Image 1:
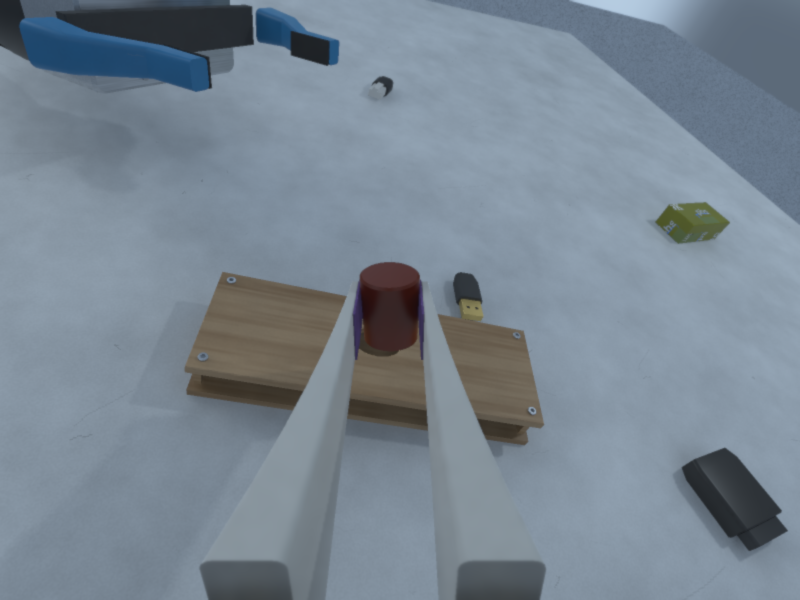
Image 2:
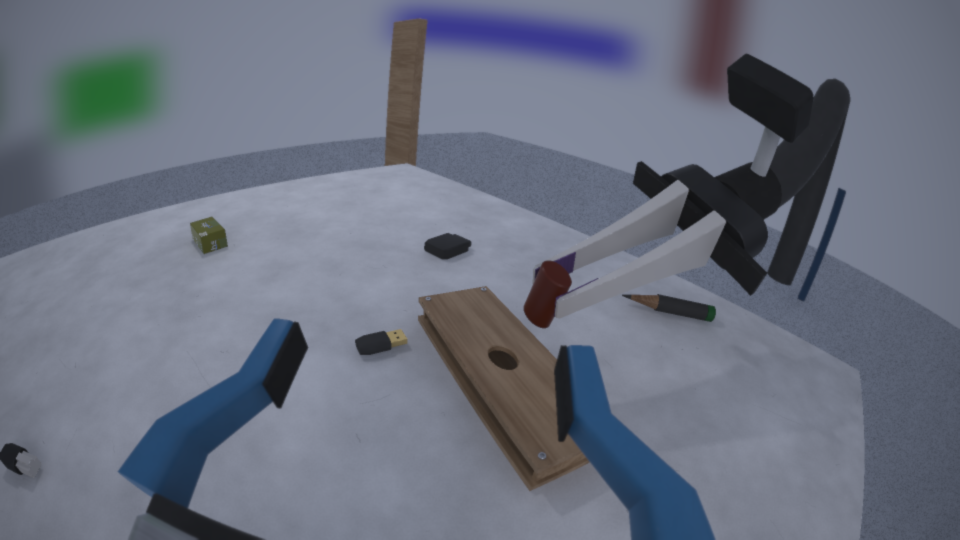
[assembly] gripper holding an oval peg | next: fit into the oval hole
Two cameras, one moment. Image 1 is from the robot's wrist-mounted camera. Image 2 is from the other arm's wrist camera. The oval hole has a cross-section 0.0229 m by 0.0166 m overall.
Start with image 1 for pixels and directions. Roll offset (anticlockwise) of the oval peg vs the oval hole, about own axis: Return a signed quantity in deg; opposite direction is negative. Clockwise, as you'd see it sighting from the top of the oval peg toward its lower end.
1

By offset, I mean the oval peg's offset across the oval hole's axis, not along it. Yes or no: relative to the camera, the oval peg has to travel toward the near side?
No

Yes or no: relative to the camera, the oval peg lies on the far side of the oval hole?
No

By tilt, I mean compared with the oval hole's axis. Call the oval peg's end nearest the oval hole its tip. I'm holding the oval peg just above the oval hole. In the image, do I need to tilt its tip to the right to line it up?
No

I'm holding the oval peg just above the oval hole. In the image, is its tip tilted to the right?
Yes

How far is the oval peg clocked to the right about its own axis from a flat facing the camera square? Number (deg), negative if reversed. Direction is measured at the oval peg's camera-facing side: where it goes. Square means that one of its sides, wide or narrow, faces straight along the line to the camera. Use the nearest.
-2
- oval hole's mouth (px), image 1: x=377, y=341
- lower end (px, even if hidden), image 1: x=390, y=337
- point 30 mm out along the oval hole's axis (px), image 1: x=393, y=297
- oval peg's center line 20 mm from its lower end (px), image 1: x=390, y=303
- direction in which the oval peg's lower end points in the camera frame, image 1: [0.00, 0.70, 0.72]
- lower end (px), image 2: x=536, y=315
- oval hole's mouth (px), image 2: x=503, y=356
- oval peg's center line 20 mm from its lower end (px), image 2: x=548, y=291
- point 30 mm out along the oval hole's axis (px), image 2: x=510, y=315
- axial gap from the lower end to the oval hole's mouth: 25.7 mm
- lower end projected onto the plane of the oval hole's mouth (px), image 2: x=529, y=349
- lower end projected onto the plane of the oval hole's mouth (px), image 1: x=376, y=374

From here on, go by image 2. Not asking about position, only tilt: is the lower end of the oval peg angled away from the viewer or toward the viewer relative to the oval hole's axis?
away

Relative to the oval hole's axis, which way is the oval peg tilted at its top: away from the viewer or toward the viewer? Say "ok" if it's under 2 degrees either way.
toward
